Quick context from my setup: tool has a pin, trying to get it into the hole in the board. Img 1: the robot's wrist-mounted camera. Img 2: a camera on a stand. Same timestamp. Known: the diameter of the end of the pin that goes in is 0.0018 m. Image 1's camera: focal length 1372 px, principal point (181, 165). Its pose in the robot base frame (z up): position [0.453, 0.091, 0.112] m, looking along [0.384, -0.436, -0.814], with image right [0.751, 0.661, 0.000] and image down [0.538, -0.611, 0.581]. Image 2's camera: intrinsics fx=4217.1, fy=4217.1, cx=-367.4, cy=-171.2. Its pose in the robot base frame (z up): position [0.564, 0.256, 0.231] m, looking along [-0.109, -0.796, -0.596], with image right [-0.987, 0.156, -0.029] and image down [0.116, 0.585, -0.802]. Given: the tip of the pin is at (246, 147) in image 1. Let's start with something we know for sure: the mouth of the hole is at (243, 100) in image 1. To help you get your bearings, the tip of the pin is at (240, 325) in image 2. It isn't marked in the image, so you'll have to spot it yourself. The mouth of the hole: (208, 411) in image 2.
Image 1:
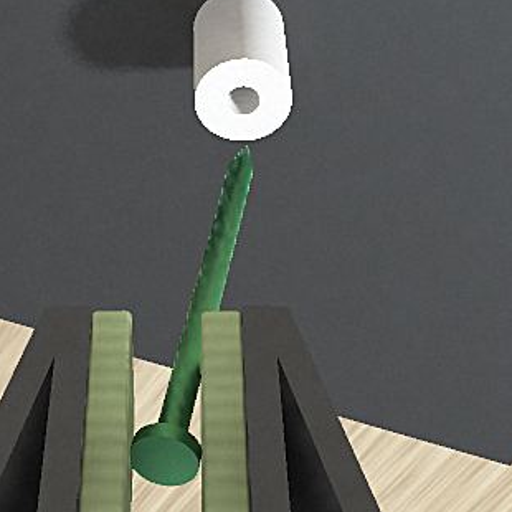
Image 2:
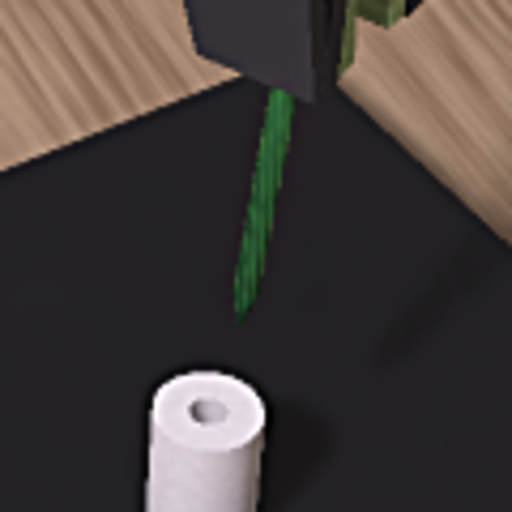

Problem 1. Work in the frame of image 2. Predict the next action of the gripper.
Tilt the pin's back end 5.2 degrees to the left and 9.4 degrees nearer to the camera, pivoting on its tip. Move the pin 1.7 mm to the left and 0.9 mm further from the camera. Then push it straight in.
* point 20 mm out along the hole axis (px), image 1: (253, 258)
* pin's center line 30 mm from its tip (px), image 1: (168, 445)
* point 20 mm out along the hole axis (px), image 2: (223, 199)
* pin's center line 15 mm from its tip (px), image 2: (274, 142)
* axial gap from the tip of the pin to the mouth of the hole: 9.4 mm
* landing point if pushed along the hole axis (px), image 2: (232, 422)
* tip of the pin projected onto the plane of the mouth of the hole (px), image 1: (242, 80)
